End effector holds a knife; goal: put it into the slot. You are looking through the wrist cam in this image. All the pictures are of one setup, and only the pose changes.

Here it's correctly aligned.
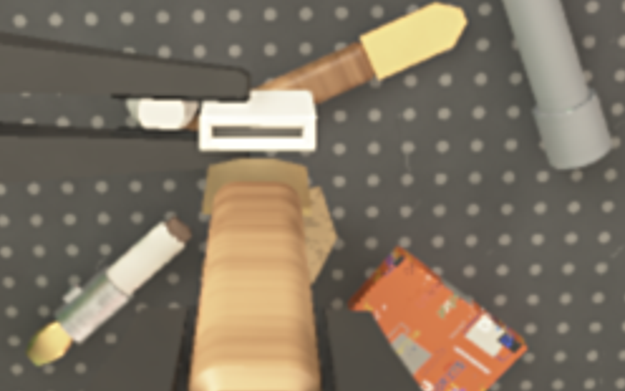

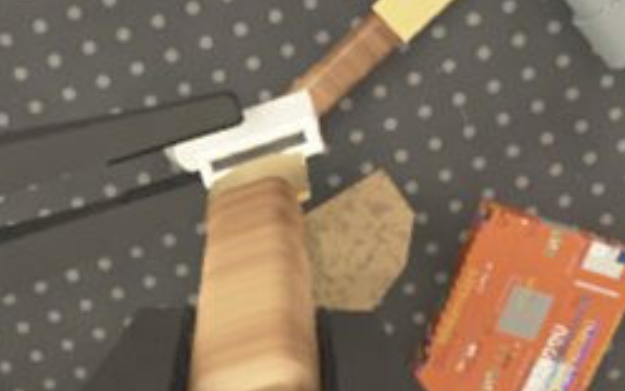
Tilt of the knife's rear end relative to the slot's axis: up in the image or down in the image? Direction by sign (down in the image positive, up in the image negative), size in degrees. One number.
0
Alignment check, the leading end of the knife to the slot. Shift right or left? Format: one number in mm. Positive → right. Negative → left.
0.3
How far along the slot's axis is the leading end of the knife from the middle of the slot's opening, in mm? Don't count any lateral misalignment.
Can't tell exactly when looking along the axis: about 0 to 13 mm. A side view would settle it.

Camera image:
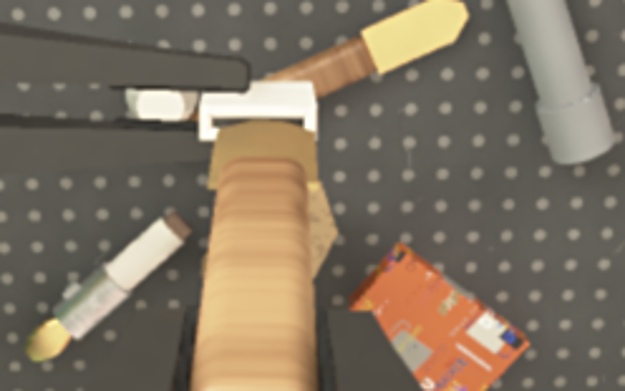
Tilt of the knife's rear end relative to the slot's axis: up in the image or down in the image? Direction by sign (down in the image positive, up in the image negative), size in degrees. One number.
4
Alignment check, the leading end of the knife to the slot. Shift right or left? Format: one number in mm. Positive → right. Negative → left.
-1.5
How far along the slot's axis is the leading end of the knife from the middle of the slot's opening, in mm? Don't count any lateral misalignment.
Can't tell exactly when looking along the axis: about 0 to 30 mm. A side view would settle it.

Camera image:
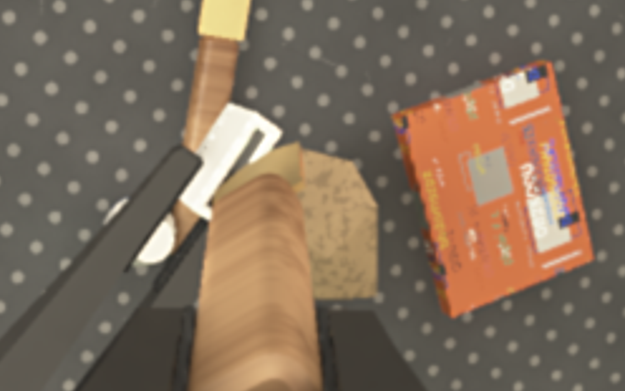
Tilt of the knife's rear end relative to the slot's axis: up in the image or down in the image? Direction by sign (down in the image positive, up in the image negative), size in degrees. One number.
7
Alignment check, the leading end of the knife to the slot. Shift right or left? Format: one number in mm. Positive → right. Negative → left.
0.7
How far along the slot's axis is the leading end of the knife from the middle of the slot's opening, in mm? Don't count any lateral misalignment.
Can't tell exactly when looking along the axis: about 2 to 32 mm. A side view would settle it.

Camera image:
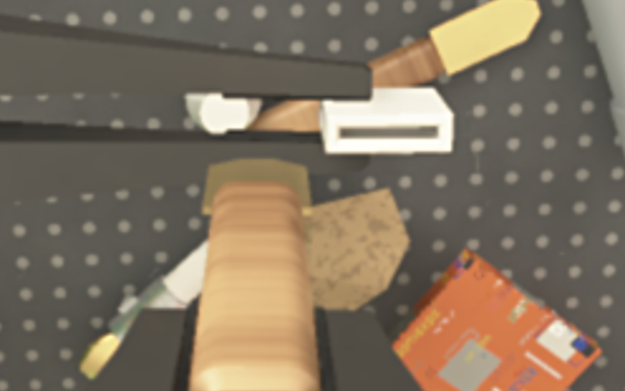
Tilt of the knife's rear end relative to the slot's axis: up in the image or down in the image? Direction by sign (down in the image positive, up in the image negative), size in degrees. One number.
0
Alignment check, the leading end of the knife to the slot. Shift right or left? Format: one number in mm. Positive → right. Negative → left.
25.5
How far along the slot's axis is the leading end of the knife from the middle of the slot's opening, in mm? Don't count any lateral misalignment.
Can't tell exactly when looking along the axis: about 0 to 11 mm. A side view would settle it.

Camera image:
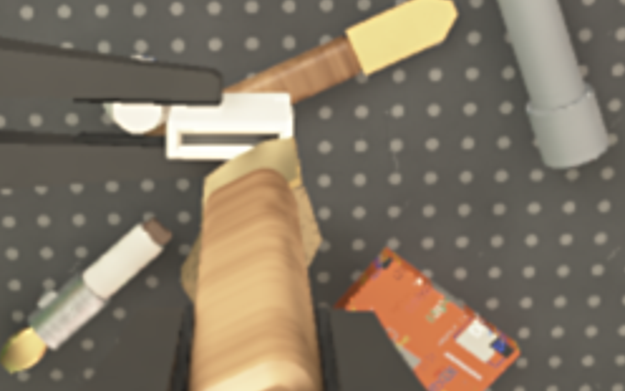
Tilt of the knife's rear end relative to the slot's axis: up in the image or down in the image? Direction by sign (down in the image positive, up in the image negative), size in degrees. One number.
1
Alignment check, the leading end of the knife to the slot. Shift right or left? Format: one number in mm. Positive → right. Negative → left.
-3.8
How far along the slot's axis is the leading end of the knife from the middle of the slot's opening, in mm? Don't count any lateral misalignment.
Can't tell exactly when looking along the axis: about 0 to 10 mm. A side view would settle it.

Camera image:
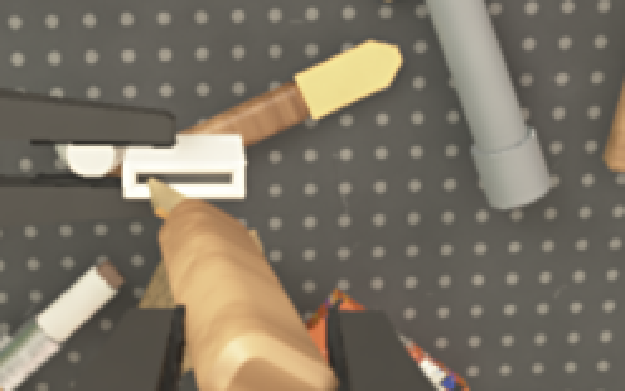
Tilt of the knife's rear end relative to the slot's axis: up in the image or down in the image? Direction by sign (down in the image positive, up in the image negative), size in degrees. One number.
-3
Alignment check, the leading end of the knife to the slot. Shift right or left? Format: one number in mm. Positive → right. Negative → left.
-0.5
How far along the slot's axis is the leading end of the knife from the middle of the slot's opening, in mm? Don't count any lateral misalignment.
Can't tell exactly when looking along the axis: about 0 to 16 mm. A side view would settle it.

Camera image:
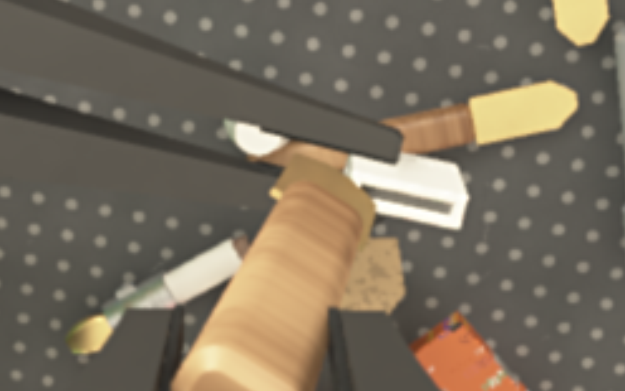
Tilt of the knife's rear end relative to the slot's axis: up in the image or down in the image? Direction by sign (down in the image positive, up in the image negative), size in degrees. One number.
-1
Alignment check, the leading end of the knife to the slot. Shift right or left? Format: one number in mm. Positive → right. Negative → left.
14.0
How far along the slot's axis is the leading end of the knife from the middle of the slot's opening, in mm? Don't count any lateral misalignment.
Can't tell exactly when looking along the axis: about 0 to 25 mm. A side view would settle it.
